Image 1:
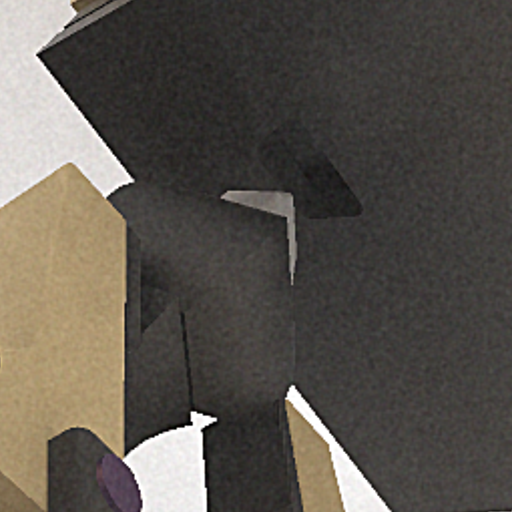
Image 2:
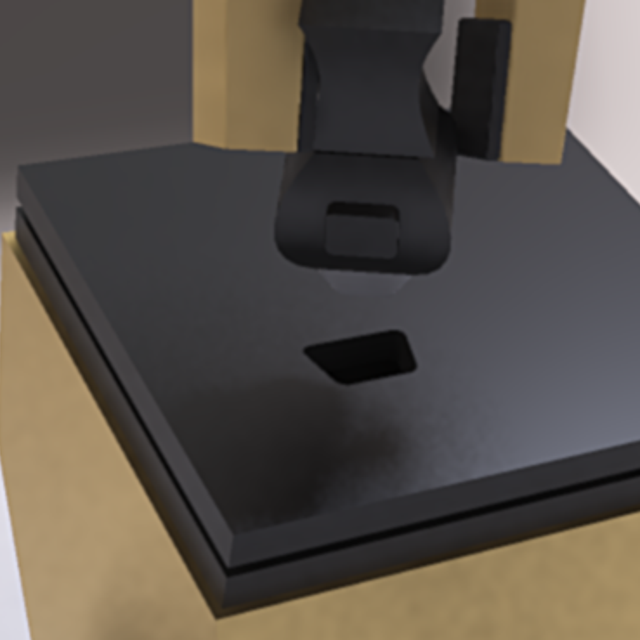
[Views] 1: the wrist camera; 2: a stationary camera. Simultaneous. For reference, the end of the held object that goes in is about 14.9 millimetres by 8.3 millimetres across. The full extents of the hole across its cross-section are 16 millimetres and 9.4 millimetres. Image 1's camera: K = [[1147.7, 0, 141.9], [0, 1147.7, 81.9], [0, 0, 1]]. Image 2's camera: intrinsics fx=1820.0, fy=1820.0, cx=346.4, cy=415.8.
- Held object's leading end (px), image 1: (276, 221)
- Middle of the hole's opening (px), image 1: (304, 175)
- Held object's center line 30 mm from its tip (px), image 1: (126, 363)
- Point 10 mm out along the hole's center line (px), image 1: (275, 223)
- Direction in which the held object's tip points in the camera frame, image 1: [0.59, -0.40, 0.70]
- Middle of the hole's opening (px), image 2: (365, 357)
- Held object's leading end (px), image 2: (365, 283)
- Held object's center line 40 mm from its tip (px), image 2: (372, 37)
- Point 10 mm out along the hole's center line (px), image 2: (377, 300)
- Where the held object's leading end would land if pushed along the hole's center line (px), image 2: (352, 351)
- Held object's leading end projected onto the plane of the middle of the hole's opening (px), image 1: (310, 164)
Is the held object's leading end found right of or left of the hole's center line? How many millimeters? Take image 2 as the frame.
Left, 1.9 mm
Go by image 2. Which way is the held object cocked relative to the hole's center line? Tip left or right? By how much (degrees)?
Right, 7 deg
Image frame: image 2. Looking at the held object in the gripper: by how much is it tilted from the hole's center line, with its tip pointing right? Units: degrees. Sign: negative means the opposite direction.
7
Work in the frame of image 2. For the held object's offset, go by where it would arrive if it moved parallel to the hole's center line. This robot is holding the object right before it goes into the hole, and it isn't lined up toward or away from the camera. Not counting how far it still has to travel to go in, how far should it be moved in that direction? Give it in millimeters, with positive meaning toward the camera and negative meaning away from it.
+0.9 mm
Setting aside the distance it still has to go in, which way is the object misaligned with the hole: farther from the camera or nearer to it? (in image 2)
Farther
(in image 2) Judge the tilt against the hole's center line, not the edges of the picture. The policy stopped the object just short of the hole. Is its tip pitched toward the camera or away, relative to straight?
Its tip is pitched away from the camera.
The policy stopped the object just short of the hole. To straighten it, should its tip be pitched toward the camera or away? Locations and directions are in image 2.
Its tip should be pitched toward the camera.
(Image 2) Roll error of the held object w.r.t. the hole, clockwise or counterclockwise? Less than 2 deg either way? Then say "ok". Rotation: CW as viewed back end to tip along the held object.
Clockwise
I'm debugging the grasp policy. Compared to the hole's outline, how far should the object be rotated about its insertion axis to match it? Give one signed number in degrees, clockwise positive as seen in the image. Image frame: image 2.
-30°
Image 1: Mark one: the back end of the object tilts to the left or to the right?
left
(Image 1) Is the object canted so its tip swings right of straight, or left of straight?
Right
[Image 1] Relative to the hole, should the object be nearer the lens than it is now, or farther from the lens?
Farther
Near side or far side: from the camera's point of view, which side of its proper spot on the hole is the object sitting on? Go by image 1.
Near side
